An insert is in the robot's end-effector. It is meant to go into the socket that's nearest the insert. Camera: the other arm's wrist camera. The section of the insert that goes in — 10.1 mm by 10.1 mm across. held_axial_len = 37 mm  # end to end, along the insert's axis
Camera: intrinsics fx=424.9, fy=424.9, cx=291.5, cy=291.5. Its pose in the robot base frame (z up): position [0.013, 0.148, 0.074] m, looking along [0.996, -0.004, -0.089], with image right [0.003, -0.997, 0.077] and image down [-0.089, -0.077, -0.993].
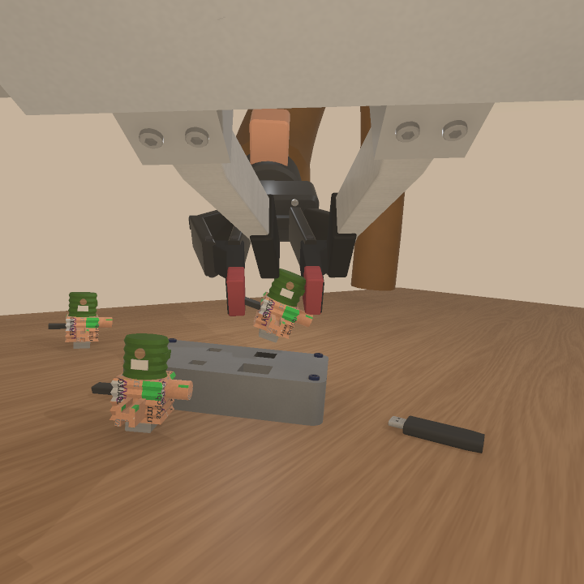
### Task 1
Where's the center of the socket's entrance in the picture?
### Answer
(265, 355)

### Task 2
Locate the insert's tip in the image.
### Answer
(267, 336)

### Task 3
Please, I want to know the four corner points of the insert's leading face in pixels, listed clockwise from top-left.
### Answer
(259, 331), (275, 337), (275, 342), (258, 336)

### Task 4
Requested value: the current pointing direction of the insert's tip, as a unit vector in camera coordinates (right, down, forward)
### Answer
[-0.38, 0.91, 0.17]

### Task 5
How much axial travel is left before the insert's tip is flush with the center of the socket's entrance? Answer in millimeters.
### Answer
9 mm

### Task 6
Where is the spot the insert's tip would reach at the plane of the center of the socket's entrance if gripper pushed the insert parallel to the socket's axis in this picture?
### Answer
(266, 353)

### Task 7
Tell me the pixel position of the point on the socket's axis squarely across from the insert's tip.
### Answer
(266, 338)

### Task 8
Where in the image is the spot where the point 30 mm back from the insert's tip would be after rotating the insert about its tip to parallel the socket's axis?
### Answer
(271, 281)

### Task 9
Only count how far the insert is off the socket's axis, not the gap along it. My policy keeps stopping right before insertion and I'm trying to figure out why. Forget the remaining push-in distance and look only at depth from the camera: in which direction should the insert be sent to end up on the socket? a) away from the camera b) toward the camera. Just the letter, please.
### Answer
b

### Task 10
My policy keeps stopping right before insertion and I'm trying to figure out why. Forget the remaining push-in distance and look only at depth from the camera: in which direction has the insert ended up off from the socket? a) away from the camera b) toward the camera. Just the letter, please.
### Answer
a

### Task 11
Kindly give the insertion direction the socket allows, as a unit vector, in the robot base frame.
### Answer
[0.00, 0.00, -1.00]

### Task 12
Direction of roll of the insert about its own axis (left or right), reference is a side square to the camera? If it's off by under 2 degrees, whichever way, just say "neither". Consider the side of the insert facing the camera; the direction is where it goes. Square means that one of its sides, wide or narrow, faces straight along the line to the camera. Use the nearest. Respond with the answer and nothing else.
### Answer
Right

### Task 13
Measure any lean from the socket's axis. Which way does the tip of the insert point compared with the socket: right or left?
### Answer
Left

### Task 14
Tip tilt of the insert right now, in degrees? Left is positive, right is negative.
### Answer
+17°

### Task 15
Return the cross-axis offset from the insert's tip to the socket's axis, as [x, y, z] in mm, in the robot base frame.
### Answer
[-4.5, 0.0, 0.0]

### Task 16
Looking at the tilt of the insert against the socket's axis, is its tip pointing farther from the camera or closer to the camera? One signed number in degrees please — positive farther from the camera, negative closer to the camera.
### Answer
6

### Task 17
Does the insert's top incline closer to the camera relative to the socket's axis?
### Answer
Yes

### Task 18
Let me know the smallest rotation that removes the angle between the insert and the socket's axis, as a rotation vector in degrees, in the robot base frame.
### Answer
[-18, 5, 0]

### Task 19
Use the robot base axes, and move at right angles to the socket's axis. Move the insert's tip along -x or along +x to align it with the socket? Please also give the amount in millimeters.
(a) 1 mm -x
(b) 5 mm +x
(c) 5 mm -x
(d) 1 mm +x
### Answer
c

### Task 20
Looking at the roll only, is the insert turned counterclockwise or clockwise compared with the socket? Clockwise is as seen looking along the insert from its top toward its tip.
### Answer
Counterclockwise

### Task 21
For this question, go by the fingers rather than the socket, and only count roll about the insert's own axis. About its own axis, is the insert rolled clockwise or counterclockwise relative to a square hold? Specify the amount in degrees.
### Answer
Clockwise, 1 degree
